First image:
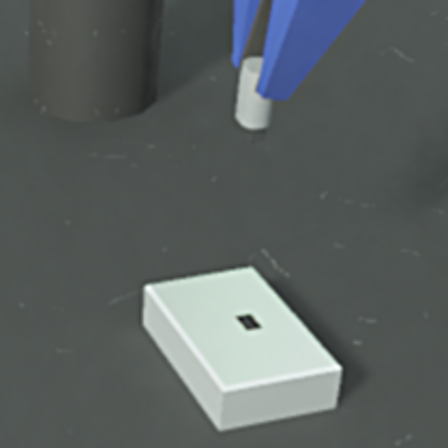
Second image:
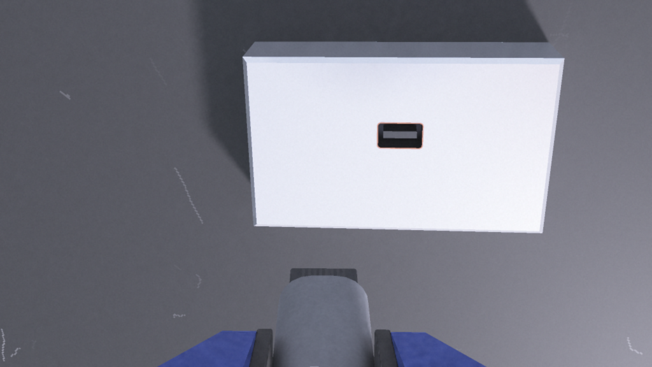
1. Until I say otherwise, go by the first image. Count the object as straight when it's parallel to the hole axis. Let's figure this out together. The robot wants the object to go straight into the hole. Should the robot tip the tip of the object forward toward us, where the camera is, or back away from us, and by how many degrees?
Forward toward us, 5 degrees.
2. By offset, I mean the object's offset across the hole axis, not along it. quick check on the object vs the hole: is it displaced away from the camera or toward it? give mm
away from the camera, 13.4 mm
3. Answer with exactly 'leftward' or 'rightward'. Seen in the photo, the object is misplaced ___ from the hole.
leftward
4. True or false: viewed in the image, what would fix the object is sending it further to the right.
True
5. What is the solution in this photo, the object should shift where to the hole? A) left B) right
B
